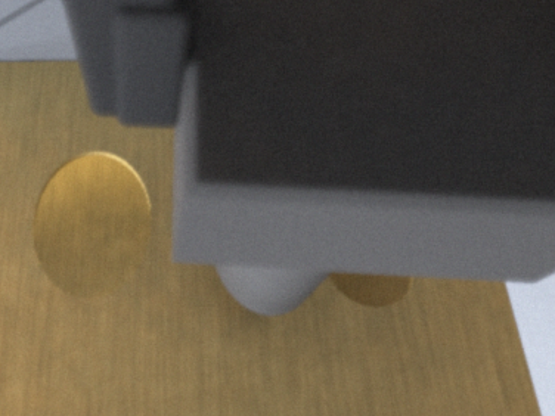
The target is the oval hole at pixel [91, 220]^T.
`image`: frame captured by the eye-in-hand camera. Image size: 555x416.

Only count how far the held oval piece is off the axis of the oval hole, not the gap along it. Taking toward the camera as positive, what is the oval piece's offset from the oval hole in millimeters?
5.2 mm

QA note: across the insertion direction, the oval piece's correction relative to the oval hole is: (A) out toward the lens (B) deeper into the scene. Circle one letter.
B

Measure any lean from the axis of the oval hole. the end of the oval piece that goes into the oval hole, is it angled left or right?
left

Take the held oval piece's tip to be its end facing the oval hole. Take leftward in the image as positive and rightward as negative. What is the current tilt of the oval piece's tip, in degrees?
2°

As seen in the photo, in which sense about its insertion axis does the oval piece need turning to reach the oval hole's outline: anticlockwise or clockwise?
anticlockwise

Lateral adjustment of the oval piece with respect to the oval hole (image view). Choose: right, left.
Left
